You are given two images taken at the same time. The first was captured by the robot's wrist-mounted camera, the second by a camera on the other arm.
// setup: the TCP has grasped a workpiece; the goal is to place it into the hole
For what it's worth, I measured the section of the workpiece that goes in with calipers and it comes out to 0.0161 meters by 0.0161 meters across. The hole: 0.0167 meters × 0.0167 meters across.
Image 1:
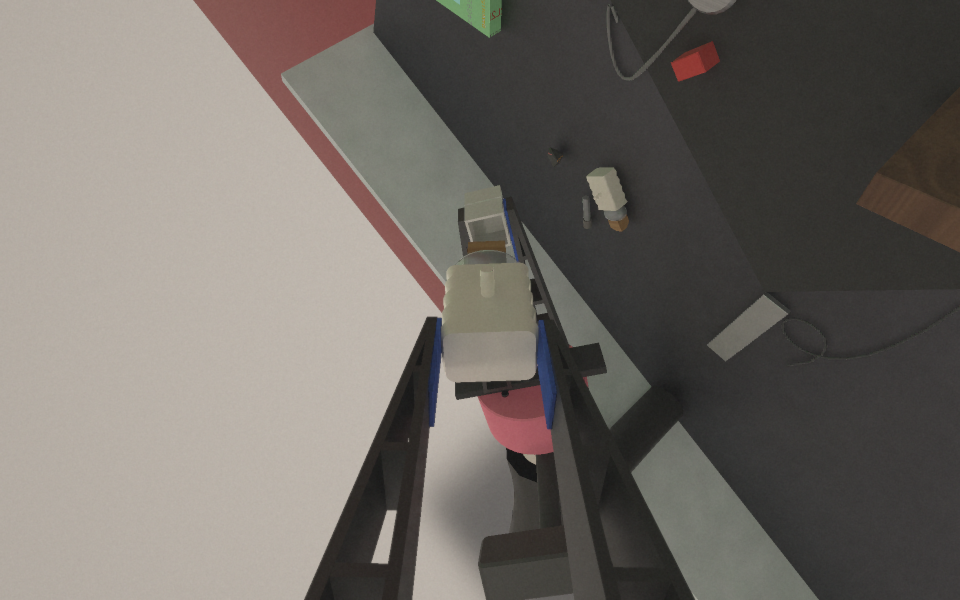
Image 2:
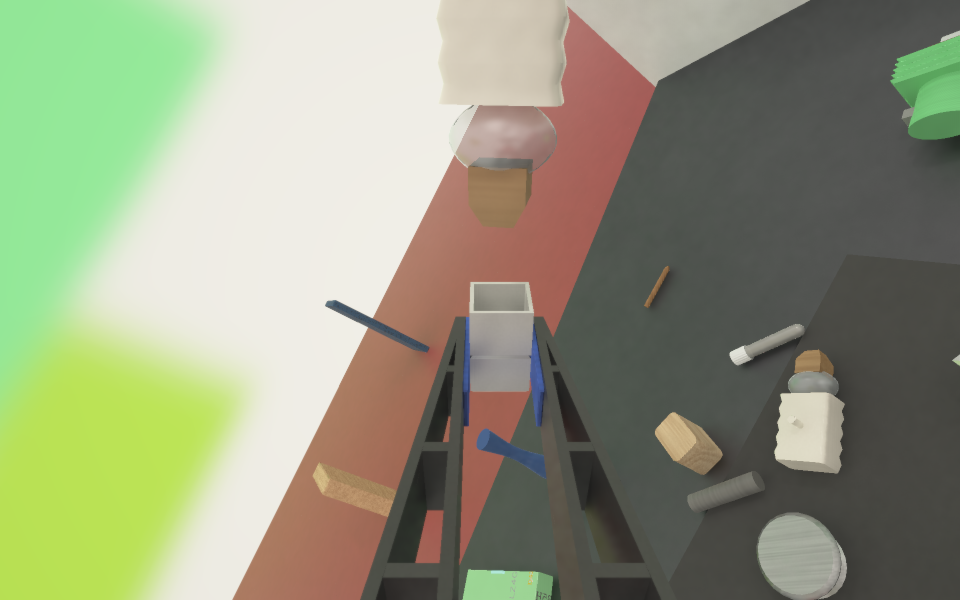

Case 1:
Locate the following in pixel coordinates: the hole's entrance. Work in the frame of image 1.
(488, 233)
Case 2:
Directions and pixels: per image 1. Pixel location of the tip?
(486, 250)
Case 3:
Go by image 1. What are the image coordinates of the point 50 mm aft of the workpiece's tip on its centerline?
(488, 310)
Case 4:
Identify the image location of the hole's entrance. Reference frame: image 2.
(500, 296)
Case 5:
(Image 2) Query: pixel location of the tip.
(500, 223)
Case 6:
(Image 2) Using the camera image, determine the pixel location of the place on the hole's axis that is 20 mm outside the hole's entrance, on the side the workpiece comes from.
(501, 237)
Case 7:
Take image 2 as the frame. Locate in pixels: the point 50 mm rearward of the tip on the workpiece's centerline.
(504, 35)
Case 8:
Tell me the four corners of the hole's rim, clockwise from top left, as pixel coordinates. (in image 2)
(474, 283), (525, 283), (529, 310), (473, 310)
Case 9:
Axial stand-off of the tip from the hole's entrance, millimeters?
22.8 mm
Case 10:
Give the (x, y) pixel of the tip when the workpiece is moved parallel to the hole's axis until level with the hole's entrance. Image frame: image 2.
(499, 289)
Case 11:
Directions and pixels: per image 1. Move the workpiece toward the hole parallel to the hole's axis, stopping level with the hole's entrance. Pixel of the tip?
(485, 225)
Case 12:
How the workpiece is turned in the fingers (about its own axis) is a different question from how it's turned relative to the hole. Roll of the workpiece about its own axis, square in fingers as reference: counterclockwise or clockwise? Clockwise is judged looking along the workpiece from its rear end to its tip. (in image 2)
Counterclockwise
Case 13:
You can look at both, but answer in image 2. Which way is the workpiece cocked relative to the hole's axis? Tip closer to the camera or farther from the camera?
Closer
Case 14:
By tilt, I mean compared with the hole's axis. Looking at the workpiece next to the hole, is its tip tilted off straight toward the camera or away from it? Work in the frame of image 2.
Its tip is tilted off toward the camera.
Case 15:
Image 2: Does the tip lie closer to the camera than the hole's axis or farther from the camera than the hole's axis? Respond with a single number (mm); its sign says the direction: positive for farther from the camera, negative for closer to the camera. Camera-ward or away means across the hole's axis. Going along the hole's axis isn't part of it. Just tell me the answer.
+4.6
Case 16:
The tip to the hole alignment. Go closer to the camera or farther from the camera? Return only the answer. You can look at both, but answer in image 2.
Closer
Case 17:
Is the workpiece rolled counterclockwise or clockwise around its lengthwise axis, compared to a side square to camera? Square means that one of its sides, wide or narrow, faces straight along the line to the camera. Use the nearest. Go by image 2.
Clockwise
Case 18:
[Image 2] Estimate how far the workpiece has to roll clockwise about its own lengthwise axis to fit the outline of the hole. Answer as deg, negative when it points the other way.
-11
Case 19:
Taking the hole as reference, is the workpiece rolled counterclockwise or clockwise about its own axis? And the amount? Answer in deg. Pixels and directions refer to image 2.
Clockwise, 11°
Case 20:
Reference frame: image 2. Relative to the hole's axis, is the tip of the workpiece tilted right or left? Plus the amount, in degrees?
0°
